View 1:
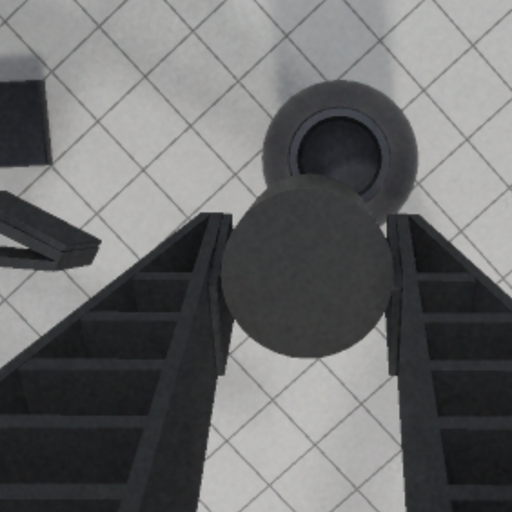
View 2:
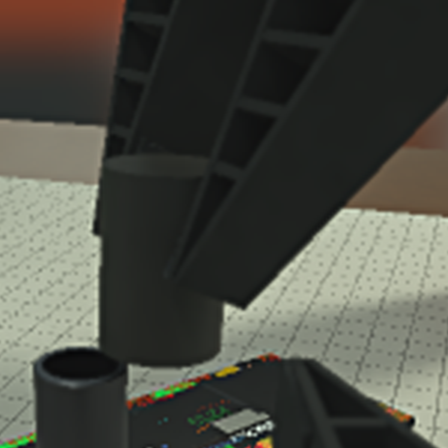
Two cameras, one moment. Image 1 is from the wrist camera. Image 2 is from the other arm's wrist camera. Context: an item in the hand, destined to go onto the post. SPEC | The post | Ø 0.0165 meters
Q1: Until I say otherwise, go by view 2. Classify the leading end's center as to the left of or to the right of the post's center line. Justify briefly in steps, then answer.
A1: Leading end at (159, 346), post at (80, 364)
Gap along the axis ≈ 2.6 mm
Pushed straight on, it lands at (158, 360)
Its miss has a component of 78.6 px right
Scale that way ≈ 5.76 px/mm
Offset = 78.6 / 5.76 = 13.6 mm
Answer: Right
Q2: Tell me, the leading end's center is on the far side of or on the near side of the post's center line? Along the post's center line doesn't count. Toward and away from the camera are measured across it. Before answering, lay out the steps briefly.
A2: Leading end at (159, 346), post at (80, 364)
Gap along the axis ≈ 2.6 mm
Pushed straight on, it lands at (158, 360)
Its miss has a component of 3.9 px to the far side
Scale that way ≈ 2.36 px/mm
Offset = 3.9 / 2.36 = 1.7 mm
Answer: Far side
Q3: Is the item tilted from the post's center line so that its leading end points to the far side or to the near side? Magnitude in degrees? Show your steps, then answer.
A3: If it were straight, the item would be seen about 67° from end-on
It's seen about 70° from end-on
Its top leans 70 - 67 = 3° to the far side, so its leading end points to the near side
Answer: 3° to the near side
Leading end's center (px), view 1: (309, 241)
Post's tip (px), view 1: (339, 158)
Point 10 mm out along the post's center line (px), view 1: (339, 158)
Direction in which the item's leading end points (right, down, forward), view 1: [-0.04, -0.17, 0.98]
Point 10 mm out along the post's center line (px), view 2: (79, 309)
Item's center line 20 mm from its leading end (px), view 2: (165, 231)
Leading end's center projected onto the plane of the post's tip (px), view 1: (310, 240)
